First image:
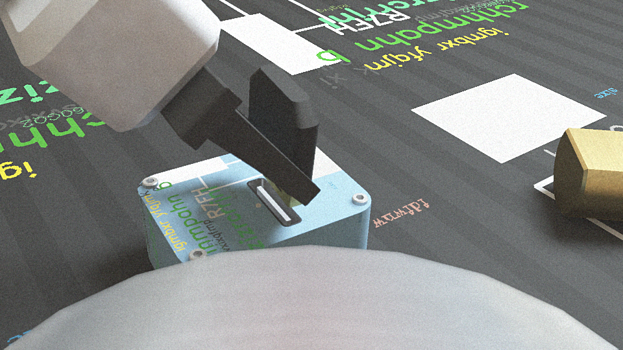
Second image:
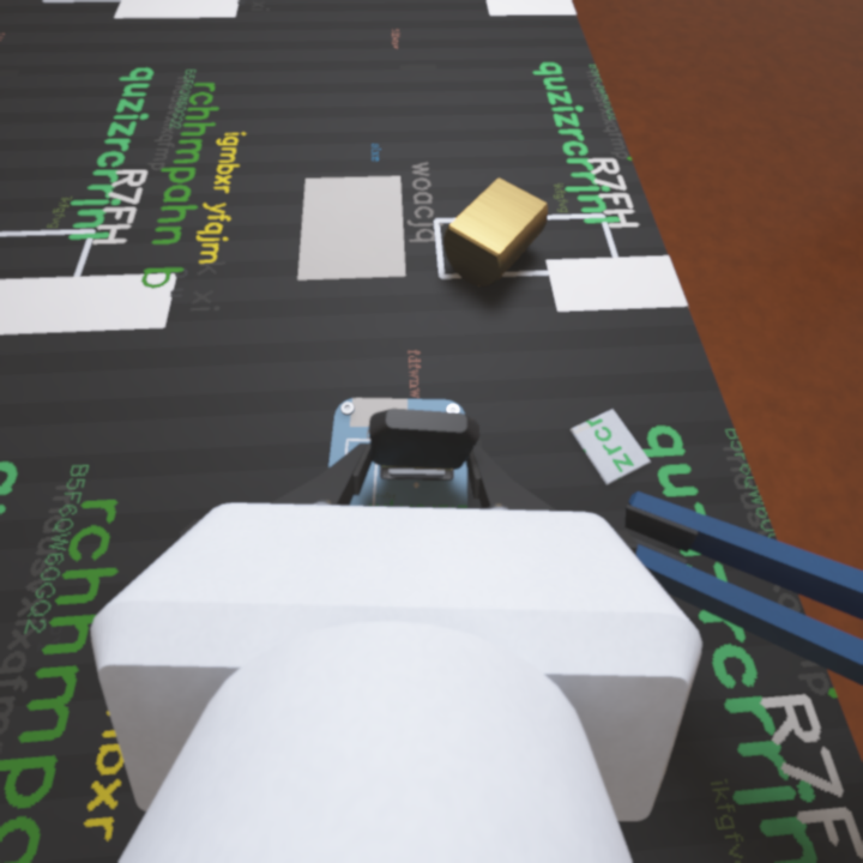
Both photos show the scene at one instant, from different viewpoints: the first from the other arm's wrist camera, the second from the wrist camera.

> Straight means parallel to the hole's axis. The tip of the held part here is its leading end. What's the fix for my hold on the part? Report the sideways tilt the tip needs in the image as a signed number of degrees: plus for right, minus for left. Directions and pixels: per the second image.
5°
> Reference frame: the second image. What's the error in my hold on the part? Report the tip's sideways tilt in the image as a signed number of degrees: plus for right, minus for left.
-5°
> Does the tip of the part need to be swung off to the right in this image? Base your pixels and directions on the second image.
Yes.
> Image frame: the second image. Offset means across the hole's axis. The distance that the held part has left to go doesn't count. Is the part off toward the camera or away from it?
away
